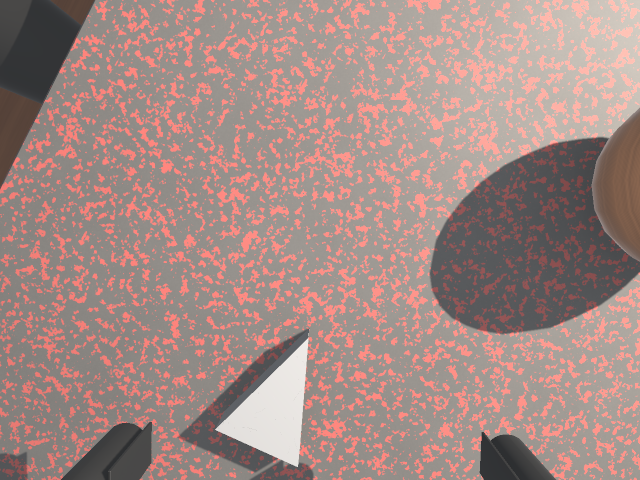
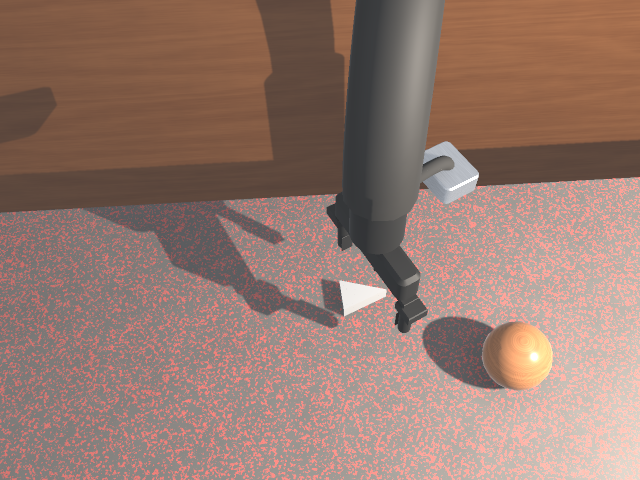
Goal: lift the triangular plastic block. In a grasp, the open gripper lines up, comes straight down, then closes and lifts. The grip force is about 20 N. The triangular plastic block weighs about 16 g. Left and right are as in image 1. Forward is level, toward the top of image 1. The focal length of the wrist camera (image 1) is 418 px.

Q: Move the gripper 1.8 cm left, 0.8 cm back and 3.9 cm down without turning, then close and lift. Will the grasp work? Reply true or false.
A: false
